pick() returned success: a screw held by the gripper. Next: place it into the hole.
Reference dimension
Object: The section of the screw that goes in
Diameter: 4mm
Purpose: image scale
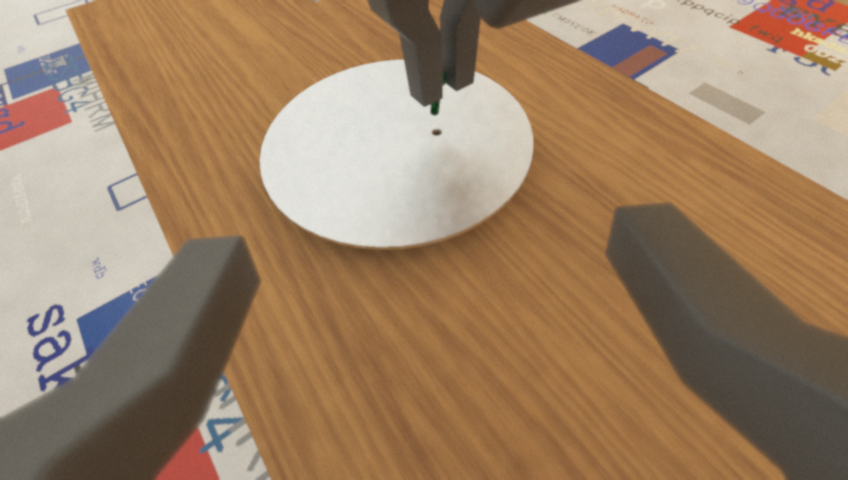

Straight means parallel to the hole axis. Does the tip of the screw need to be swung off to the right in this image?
Yes.

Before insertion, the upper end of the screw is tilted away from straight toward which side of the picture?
Right

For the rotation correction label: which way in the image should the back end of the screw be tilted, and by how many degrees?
Left, 7.3°

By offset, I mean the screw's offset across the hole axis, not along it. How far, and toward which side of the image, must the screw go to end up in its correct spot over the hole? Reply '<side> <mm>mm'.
right 1mm

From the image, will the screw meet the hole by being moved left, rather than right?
No
